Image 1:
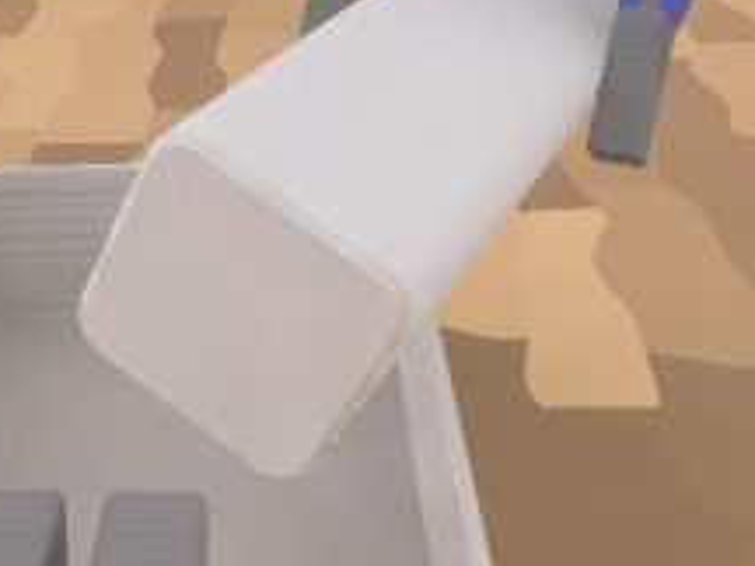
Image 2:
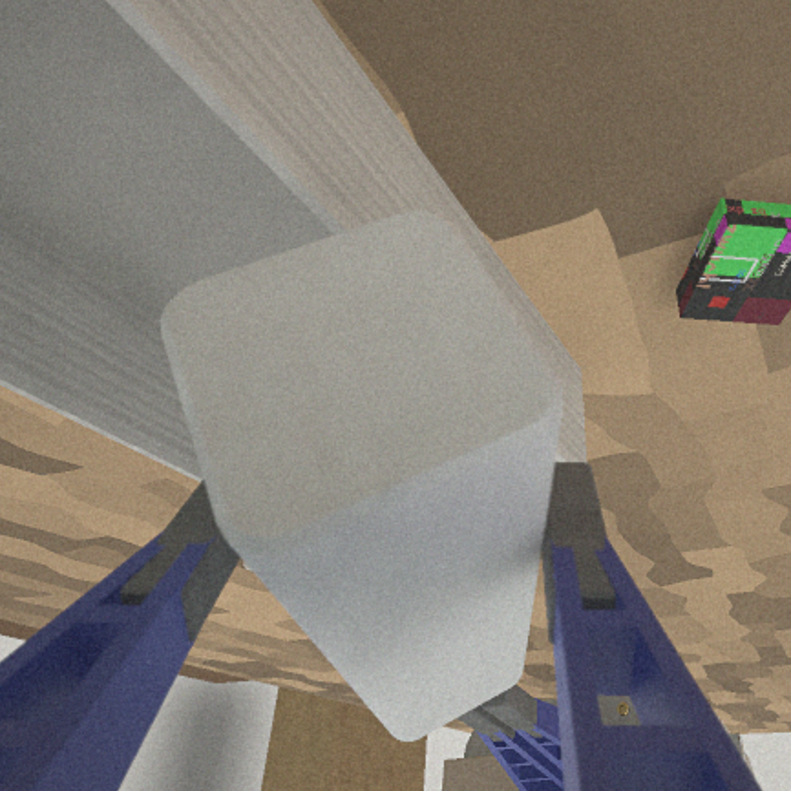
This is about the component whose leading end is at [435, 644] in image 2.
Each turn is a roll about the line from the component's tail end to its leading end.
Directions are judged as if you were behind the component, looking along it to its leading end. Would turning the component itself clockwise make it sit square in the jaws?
Yes
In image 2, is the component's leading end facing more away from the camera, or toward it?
Away
